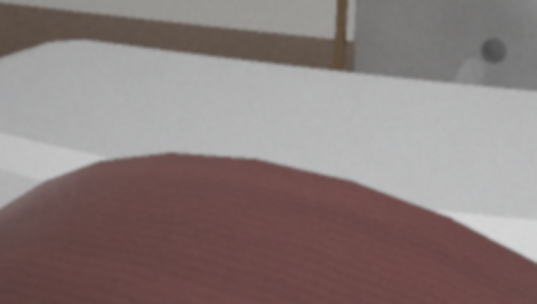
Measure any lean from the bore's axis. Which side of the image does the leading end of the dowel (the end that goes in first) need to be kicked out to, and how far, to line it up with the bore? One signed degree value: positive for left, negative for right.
-7°
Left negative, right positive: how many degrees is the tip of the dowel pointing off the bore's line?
-7°
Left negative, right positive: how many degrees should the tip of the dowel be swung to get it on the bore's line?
7°
